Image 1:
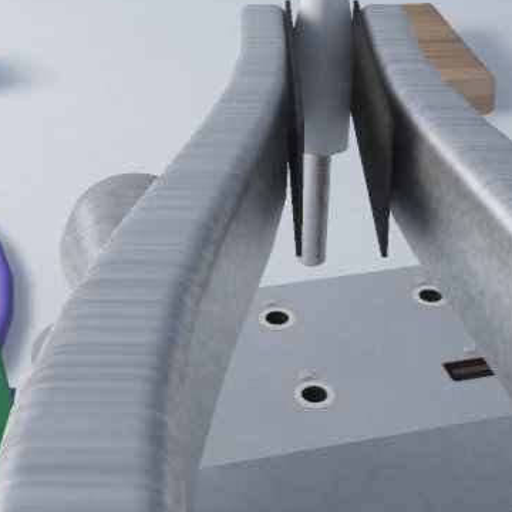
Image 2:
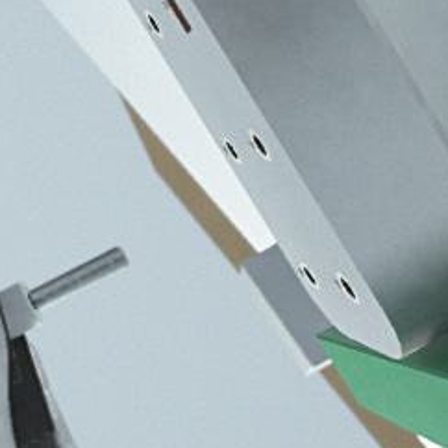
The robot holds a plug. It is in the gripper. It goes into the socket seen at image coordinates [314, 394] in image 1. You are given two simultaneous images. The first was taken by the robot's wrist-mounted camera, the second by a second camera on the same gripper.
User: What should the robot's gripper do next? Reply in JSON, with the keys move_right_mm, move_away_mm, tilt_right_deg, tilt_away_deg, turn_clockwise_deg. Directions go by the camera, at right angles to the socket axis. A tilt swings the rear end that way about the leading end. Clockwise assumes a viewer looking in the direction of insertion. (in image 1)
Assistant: {"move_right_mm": 0.9, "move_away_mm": 8.0, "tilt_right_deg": -2, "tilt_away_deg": -6, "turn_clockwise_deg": 0}
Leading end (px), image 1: [311, 262]
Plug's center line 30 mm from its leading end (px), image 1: [322, 62]
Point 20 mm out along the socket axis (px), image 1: [317, 286]
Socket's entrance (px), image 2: [259, 144]
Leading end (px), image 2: [125, 254]
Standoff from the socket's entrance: 29.0 mm
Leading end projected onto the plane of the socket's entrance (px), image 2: [281, 160]
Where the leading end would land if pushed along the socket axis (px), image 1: [307, 427]
